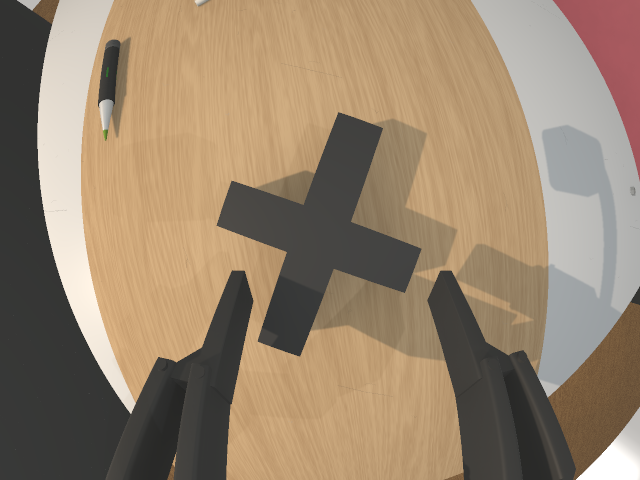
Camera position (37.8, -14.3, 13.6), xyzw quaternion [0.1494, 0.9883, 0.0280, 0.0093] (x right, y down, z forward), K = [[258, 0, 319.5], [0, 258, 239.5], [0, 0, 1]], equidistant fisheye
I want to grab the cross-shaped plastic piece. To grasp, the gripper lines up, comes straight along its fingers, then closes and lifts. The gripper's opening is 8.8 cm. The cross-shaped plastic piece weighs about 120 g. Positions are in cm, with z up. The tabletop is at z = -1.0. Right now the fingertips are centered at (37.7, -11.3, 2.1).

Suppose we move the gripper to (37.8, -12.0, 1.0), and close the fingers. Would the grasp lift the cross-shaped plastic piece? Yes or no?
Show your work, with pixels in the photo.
Open fingertips: (248, 269) and (420, 269)
Their height above the table: 2.0 cm
Way in: clear.
The fingers overlap it by 2.2 cm from their tips.
Width at the pads: 7.1 cm
Once gripped, the pads press on it about 10° from head-on.
Weight: about 120 g
Center of mass: (319, 235)
The pads can hold that.
Answer: Yes

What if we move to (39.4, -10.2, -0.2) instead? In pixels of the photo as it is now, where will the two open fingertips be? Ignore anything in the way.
(239, 301) and (392, 303)

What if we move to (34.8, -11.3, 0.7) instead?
(308, 265) and (466, 263)
